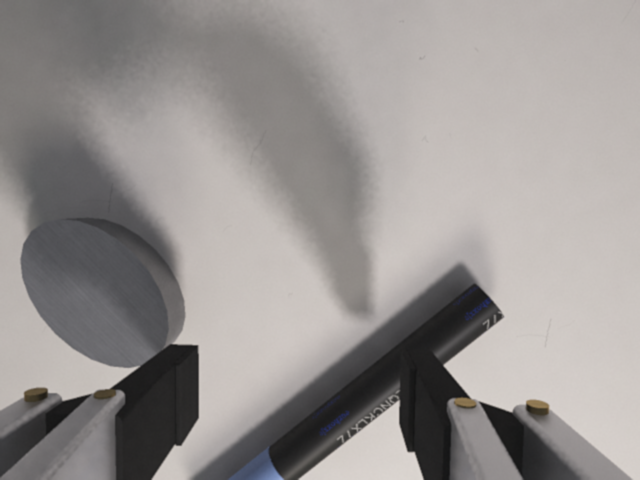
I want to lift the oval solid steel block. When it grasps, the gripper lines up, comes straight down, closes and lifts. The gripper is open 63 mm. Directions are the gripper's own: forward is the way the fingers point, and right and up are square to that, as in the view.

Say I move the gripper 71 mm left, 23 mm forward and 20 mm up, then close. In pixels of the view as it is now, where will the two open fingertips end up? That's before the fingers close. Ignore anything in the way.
(23, 299) and (194, 303)

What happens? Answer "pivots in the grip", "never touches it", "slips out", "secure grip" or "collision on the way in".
secure grip
